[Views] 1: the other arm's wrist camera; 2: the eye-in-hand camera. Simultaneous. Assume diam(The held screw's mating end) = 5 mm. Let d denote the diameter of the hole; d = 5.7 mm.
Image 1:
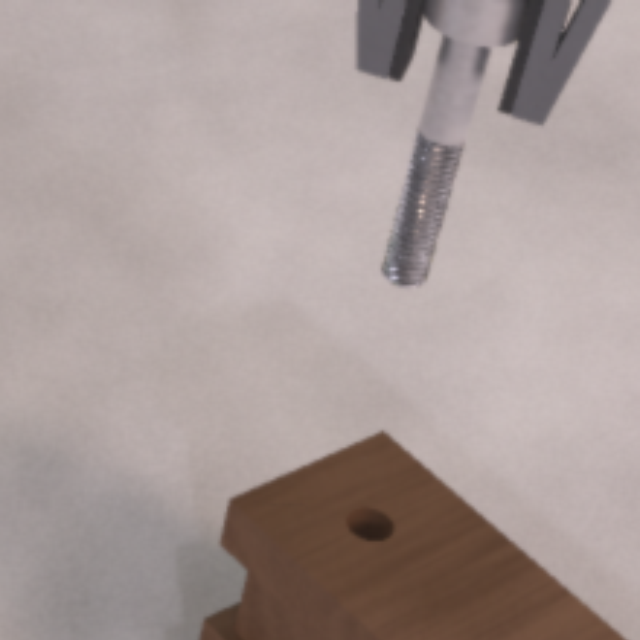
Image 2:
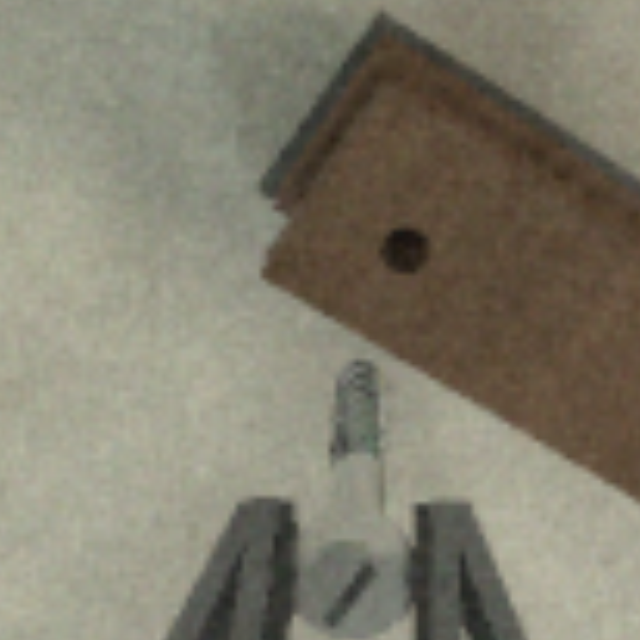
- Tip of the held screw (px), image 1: (403, 275)
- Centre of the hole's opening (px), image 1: (370, 524)
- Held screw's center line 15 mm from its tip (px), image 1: (438, 149)
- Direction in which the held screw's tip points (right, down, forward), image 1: [-0.15, 0.66, 0.73]
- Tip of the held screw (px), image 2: (362, 381)
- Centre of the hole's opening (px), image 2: (406, 250)
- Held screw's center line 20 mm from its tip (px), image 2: (356, 497)
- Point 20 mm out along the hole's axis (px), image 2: (405, 332)
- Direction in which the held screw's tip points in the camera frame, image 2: [0.06, -0.49, 0.87]
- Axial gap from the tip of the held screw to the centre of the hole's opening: 33 mm
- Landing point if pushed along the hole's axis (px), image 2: (370, 239)
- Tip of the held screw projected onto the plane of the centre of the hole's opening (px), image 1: (340, 507)
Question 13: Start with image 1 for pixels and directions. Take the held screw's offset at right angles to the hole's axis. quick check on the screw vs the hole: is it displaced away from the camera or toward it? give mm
away from the camera, 2 mm
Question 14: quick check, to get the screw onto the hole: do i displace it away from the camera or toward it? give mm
toward the camera, 2 mm
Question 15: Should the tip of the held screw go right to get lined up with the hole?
Yes
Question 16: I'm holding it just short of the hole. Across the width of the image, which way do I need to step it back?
To the right.
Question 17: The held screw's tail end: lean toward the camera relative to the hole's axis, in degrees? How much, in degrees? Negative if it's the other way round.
0.0
